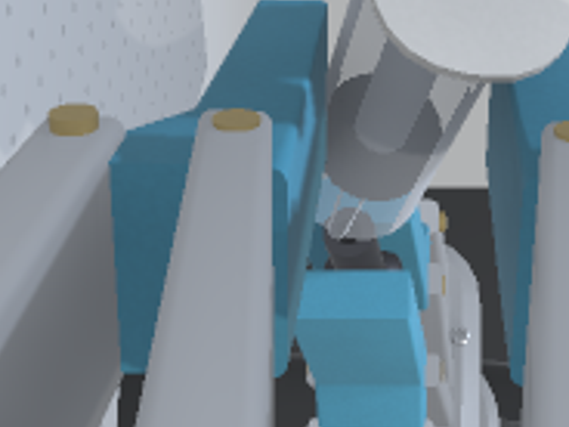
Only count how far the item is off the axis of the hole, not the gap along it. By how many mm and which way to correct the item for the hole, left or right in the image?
1.7 mm right
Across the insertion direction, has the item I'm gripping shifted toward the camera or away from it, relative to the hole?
It has shifted toward the camera.
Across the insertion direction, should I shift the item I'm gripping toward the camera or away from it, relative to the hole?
I should shift it away from the camera.
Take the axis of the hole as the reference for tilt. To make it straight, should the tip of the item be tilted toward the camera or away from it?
The tip should be tilted 6.2° toward the camera.
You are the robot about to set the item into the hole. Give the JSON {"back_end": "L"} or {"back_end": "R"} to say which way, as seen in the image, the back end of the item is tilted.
{"back_end": "R"}
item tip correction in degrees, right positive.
14.6
